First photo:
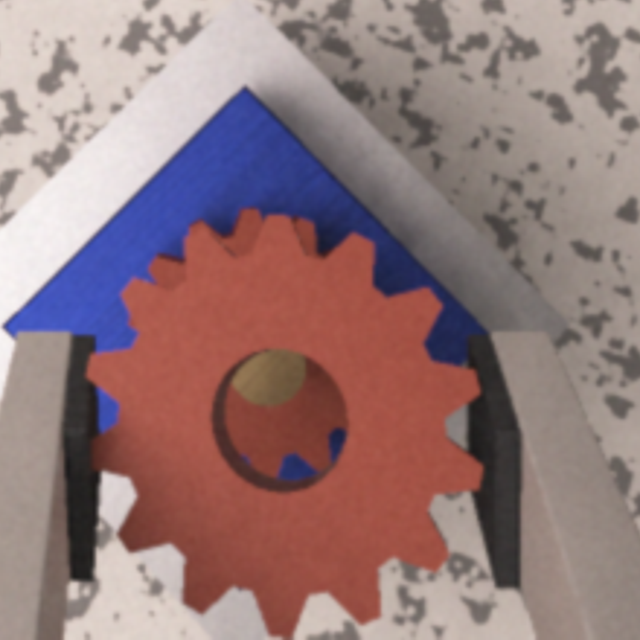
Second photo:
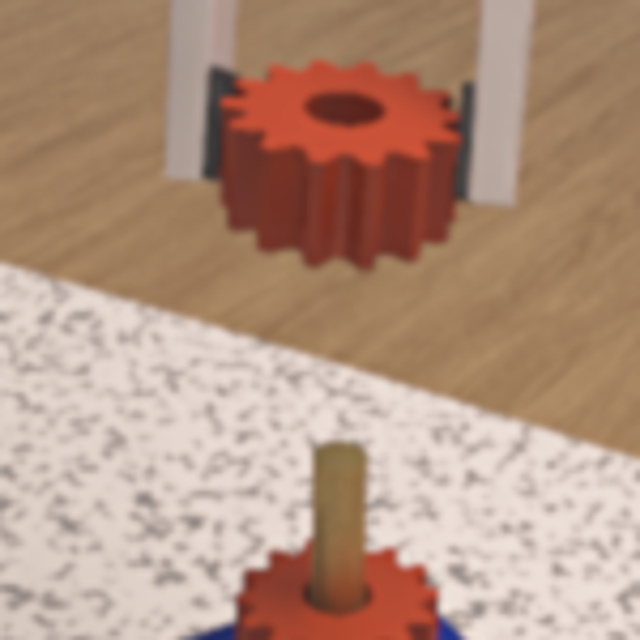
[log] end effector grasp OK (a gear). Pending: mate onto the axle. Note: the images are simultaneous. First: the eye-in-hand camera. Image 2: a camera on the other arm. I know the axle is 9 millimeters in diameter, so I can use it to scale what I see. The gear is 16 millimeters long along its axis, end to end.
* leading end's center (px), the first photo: [287, 413]
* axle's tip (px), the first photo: [266, 365]
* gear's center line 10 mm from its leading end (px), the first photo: [282, 417]
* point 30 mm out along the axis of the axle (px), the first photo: [278, 396]
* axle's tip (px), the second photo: [339, 455]
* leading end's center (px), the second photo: [338, 210]
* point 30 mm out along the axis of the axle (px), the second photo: [340, 280]
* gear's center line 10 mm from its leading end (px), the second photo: [342, 148]
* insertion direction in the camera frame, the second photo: [0.10, 0.85, 0.52]
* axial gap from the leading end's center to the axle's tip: 41 mm
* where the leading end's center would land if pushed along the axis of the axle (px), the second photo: [338, 453]
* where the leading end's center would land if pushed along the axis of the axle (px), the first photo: [269, 368]
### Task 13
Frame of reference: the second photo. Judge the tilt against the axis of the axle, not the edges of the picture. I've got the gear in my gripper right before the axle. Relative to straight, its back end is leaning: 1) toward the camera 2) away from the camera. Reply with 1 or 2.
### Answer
1
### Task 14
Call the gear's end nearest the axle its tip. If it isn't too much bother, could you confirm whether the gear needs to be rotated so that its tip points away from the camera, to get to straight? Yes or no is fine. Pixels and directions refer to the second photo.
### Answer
No
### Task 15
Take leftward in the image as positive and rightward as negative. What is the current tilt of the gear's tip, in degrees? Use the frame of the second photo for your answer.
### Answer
3.8°
